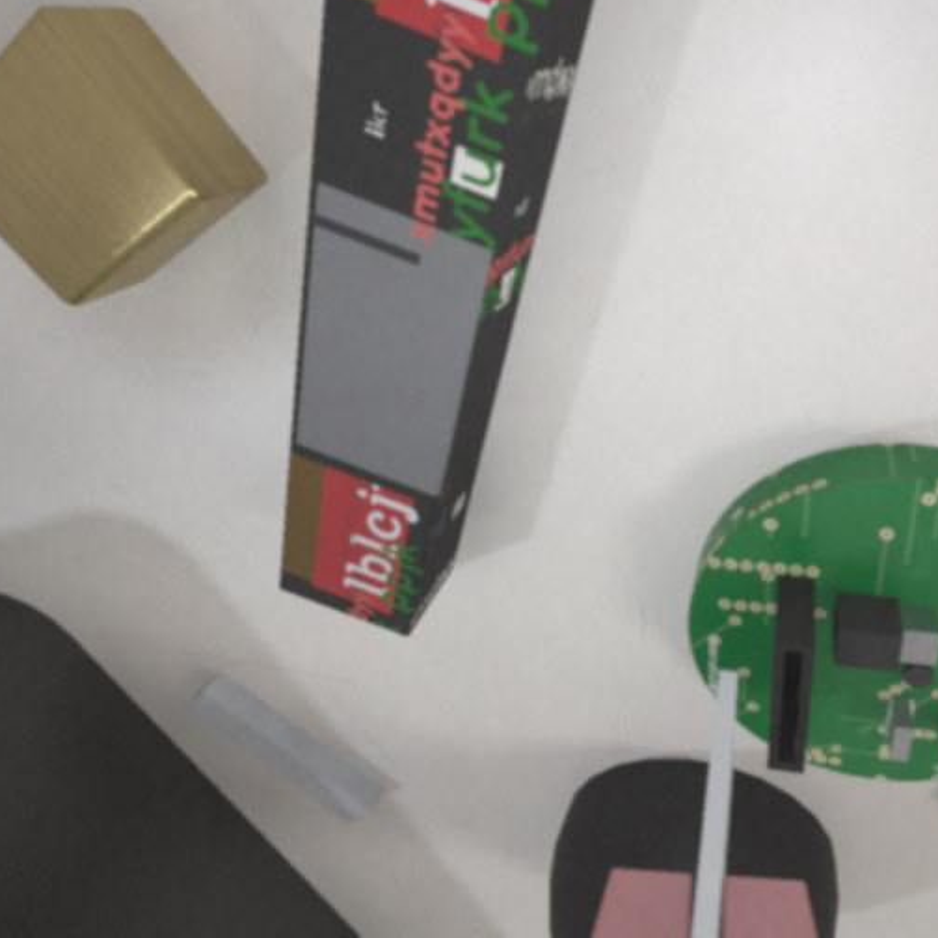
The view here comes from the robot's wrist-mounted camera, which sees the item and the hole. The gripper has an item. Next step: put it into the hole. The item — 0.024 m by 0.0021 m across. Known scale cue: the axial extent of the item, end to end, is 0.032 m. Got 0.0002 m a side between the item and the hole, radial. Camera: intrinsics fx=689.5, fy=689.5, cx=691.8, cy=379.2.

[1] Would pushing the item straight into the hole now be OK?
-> No. Tilt the item's tail end 2 deg toward the camera, pivoting on its leading end. Move the item 8.3 mm right and 12.1 mm away from the camera. Then push it straight in.
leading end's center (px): (725, 734)
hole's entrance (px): (789, 712)
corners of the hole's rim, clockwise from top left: (784, 652), (803, 654), (794, 766), (777, 764)
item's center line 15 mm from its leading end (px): (714, 866)
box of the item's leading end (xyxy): [715, 669, 738, 791]
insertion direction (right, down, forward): [0.15, -0.45, 0.88]
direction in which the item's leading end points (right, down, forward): [0.12, -0.48, 0.87]
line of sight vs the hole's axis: 52 deg
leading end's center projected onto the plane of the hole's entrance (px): (736, 647)
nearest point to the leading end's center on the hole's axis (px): (787, 803)
